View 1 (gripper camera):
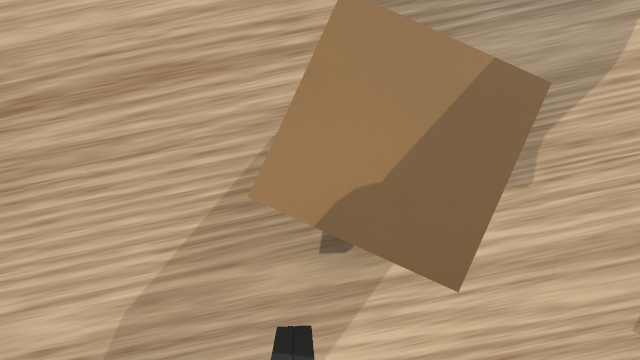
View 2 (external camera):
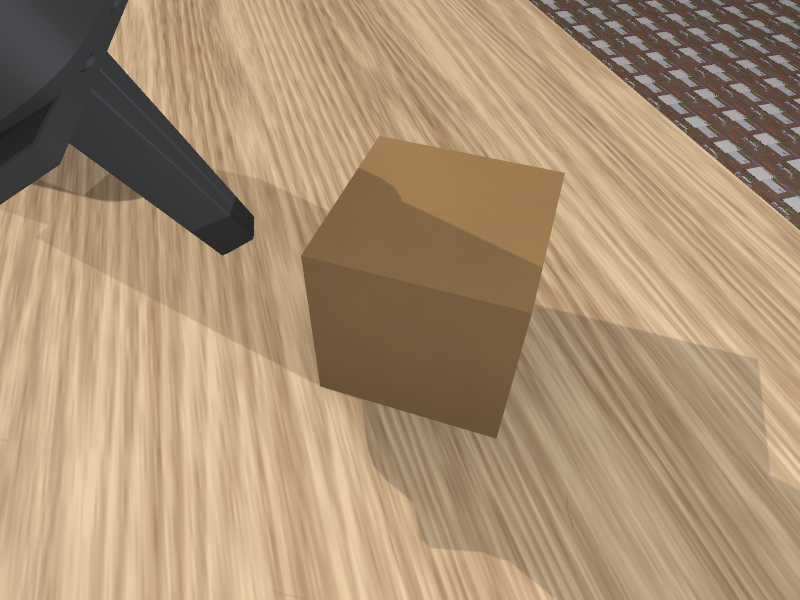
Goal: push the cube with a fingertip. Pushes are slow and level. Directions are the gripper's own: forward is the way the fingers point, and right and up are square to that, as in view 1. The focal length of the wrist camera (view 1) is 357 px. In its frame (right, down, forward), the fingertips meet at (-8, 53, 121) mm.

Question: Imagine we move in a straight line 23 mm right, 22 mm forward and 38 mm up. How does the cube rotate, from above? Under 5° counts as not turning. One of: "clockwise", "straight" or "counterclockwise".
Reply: straight

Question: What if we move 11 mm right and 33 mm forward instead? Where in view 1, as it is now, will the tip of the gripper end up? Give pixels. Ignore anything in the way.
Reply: (323, 268)

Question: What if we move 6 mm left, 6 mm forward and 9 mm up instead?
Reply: (275, 304)
